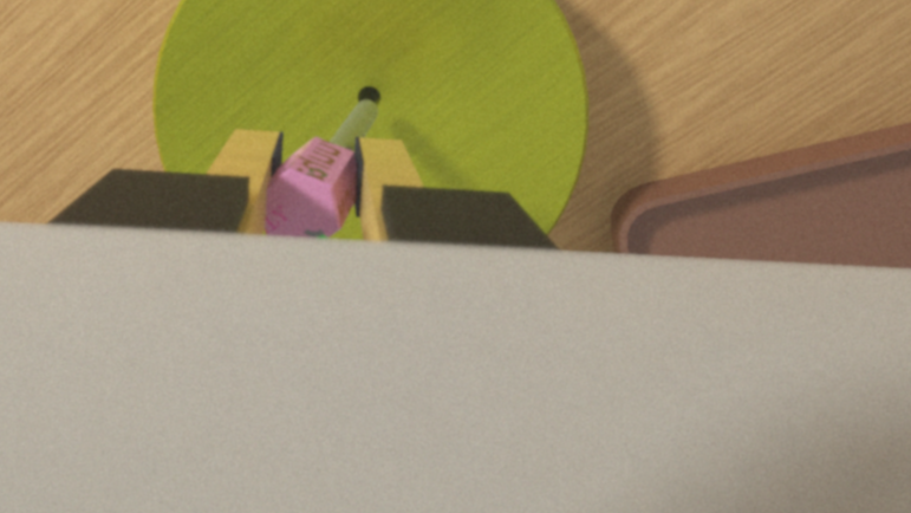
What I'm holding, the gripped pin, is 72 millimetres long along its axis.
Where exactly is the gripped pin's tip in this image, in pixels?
x=366, y=111

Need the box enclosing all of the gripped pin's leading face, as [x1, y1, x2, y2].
[355, 99, 378, 122]

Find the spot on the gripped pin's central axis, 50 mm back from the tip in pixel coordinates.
x=325, y=171

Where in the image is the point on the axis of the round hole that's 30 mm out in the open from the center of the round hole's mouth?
x=359, y=128

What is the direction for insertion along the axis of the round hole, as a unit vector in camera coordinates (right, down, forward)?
[0.04, -0.36, 0.93]

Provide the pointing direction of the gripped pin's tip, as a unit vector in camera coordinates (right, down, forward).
[0.13, -0.33, 0.93]

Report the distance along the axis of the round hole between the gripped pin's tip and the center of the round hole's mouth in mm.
11 mm

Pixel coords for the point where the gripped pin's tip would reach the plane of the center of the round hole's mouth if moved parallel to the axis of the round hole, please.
x=369, y=100

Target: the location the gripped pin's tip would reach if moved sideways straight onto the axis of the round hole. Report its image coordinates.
x=366, y=107

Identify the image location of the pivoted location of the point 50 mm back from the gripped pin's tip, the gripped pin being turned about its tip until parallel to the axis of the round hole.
x=347, y=177

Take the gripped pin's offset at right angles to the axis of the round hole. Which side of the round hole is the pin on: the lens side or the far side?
the far side

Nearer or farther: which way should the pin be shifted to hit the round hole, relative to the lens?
Nearer

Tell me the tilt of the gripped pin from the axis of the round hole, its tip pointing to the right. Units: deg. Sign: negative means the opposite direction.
5

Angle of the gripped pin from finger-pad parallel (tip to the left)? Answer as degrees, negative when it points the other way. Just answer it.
-12

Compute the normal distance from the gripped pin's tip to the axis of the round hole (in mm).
1 mm
